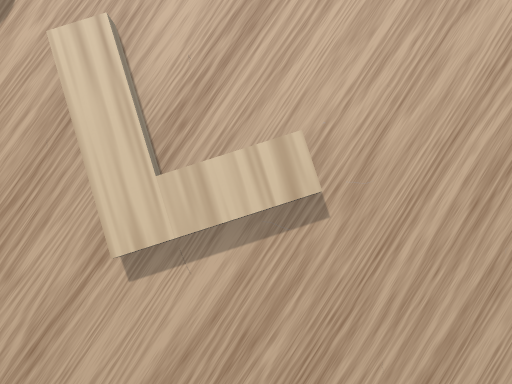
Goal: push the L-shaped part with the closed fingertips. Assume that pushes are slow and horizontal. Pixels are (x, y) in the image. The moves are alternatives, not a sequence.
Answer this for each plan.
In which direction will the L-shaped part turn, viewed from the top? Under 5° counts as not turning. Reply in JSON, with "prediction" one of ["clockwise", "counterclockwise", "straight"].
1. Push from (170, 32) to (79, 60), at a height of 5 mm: {"prediction": "counterclockwise"}
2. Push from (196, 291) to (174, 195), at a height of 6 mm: {"prediction": "straight"}
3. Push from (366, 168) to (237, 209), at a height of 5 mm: {"prediction": "clockwise"}
